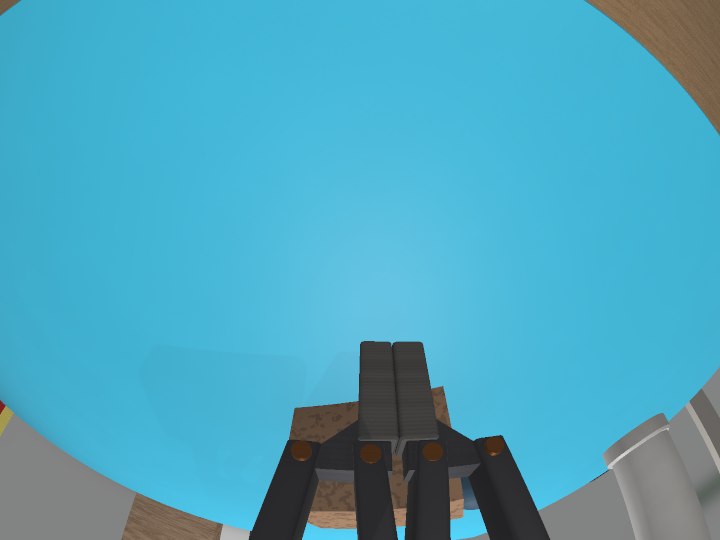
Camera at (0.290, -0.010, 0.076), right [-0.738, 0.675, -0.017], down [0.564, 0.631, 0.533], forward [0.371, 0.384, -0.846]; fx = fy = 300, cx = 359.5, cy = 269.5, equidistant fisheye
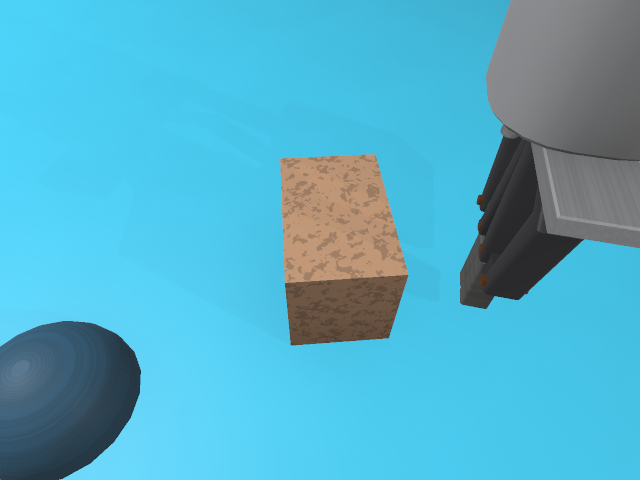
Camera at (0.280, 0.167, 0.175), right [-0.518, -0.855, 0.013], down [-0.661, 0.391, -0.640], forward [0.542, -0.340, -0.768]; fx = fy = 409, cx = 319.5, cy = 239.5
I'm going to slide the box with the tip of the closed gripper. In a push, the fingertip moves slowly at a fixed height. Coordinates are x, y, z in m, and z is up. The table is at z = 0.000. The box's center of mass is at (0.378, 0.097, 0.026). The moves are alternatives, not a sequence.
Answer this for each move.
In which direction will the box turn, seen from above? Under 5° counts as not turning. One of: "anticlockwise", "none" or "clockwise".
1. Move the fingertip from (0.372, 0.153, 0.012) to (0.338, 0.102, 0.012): anticlockwise
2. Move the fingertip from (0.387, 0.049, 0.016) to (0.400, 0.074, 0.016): anticlockwise
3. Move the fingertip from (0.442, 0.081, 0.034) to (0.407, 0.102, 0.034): anticlockwise
